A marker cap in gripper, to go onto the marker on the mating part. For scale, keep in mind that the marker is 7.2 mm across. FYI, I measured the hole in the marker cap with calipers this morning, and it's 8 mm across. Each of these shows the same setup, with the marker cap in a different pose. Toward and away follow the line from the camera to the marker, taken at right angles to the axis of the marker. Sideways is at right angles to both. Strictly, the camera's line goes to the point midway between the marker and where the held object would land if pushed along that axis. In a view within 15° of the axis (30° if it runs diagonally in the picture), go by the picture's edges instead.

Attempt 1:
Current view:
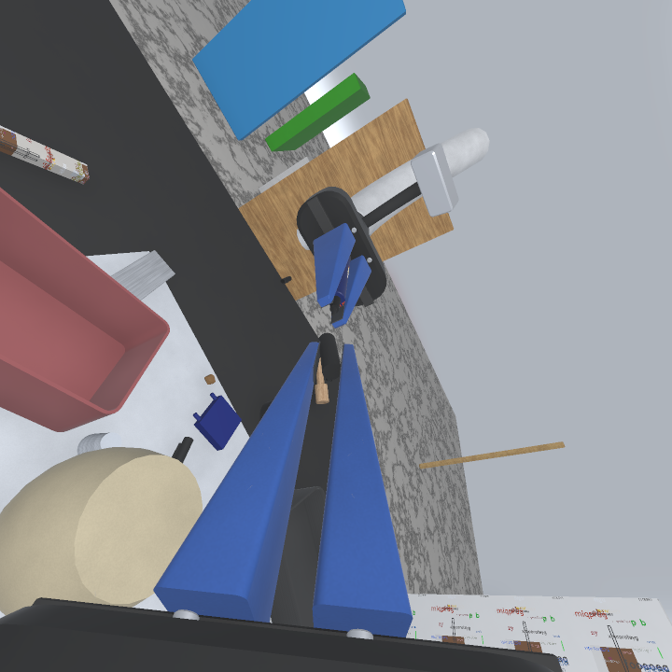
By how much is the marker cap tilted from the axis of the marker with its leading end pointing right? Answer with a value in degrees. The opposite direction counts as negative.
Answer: -10
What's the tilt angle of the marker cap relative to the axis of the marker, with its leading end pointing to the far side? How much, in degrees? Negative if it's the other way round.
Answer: +4
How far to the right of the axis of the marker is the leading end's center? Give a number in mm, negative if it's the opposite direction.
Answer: -1.0
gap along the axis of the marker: 28.7 mm

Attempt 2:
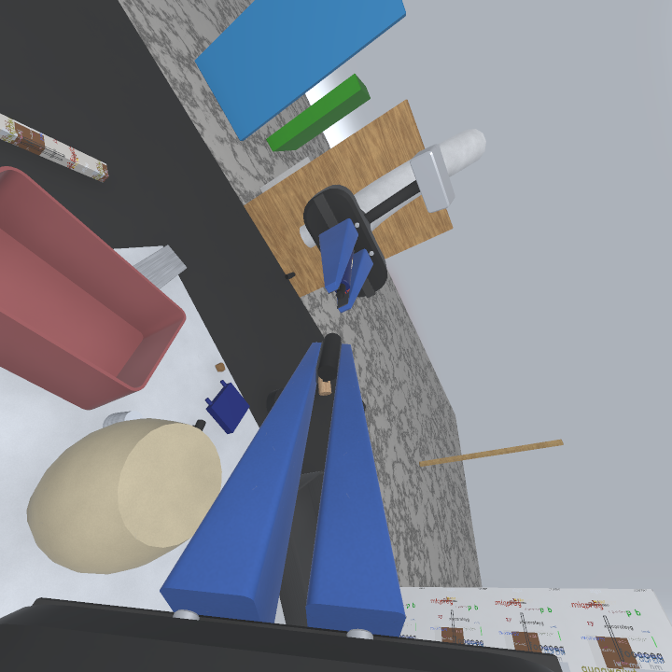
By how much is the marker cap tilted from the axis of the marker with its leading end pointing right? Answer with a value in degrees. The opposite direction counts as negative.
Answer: 0
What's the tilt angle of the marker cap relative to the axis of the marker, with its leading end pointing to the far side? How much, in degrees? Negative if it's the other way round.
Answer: 0
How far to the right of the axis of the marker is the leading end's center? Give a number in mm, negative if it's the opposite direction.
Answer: 0.0
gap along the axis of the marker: 53.8 mm

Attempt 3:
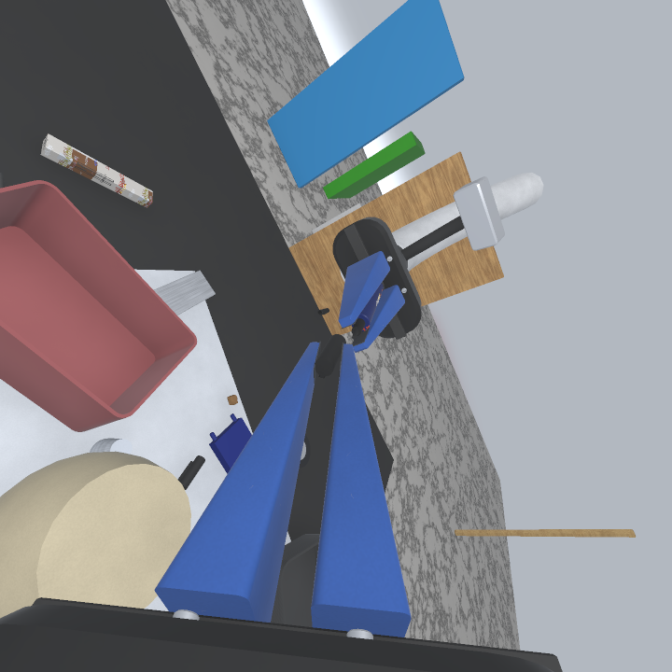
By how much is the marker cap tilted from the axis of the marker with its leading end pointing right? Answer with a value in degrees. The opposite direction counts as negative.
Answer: 0
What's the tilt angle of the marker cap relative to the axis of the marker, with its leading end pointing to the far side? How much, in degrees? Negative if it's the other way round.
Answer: 0
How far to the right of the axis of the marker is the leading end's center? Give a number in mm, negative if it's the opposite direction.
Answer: -7.4
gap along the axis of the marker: 11.2 mm

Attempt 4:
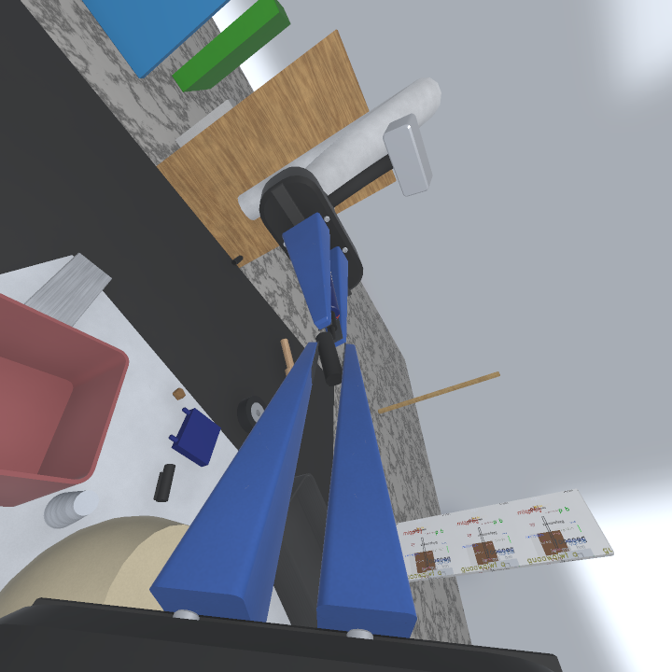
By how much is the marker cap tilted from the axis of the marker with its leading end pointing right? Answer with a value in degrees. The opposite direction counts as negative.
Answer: -5
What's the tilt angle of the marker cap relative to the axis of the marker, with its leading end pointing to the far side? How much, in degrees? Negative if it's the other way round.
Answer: -5
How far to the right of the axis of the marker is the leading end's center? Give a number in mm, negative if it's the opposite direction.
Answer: -5.8
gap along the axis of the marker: 2.8 mm

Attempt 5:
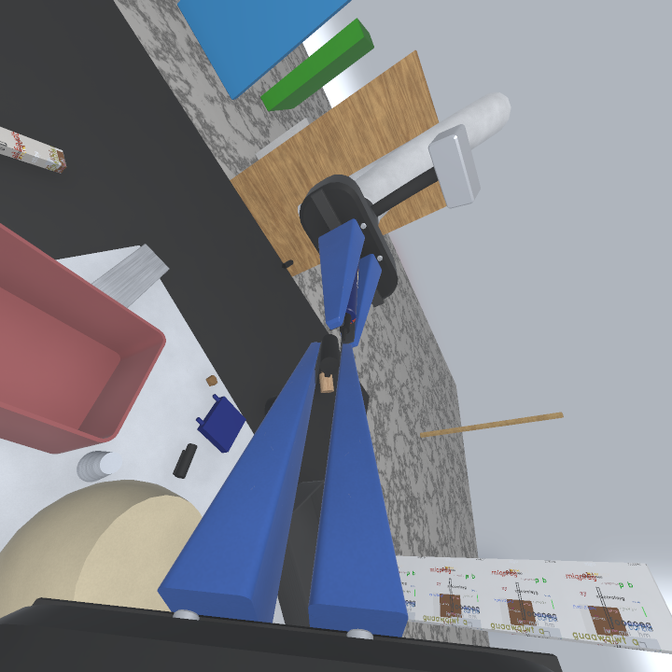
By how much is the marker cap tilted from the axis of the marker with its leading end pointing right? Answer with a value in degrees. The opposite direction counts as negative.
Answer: -4
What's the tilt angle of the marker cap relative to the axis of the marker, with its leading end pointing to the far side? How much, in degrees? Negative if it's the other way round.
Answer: +16
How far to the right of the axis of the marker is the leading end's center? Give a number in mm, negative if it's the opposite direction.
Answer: -8.0
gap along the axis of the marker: 3.1 mm

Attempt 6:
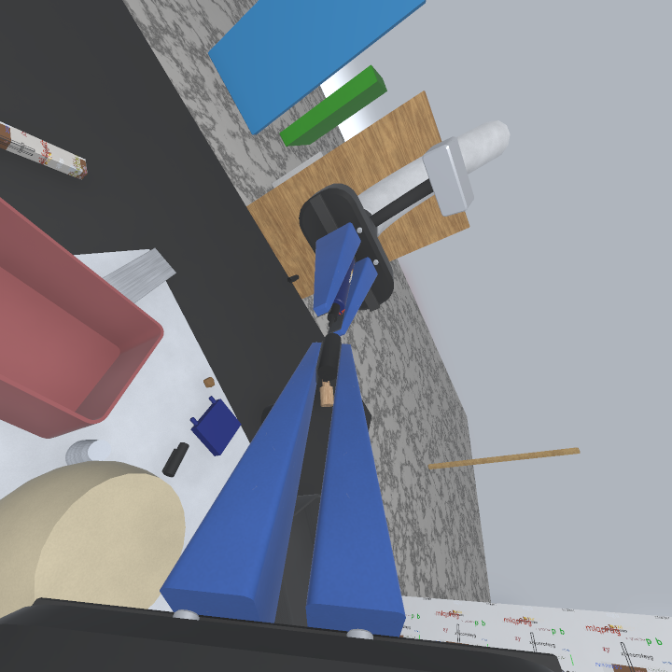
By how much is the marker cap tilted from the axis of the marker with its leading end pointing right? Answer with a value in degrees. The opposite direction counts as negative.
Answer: -2
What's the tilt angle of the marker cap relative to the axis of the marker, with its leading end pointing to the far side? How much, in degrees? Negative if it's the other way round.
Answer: +1
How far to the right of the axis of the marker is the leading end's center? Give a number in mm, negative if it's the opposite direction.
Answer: +3.7
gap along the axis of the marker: 9.5 mm

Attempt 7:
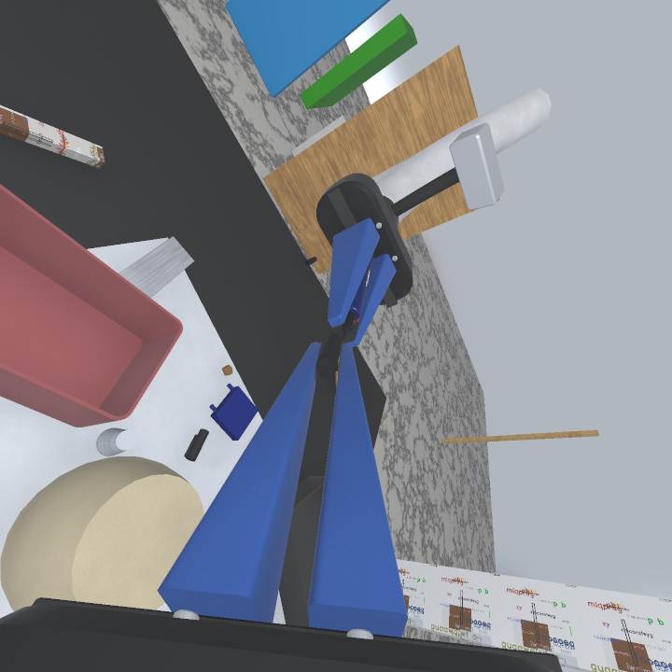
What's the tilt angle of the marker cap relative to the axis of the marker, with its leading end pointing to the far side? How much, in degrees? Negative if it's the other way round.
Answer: +15
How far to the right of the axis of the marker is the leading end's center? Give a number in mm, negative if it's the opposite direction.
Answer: -4.3
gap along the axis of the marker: 5.3 mm

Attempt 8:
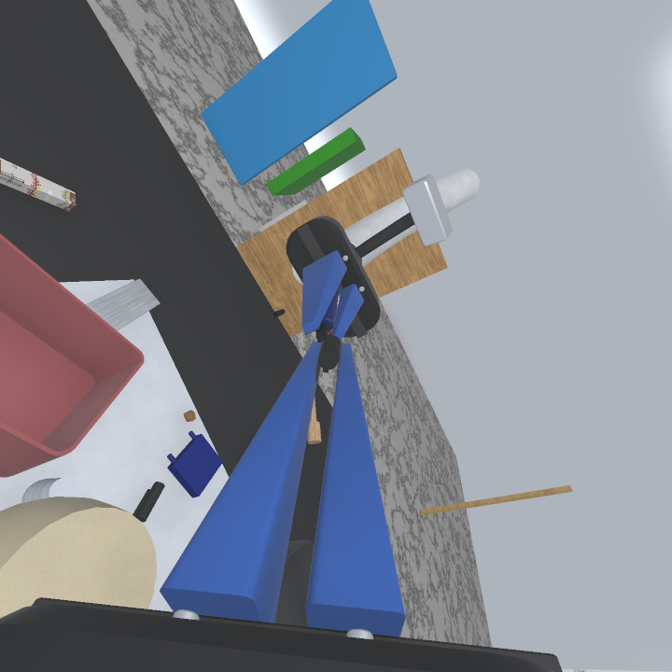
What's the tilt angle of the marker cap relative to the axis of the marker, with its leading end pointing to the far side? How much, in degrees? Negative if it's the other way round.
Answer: +11
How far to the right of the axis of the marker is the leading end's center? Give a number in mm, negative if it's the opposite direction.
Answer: +8.0
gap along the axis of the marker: 1.1 mm
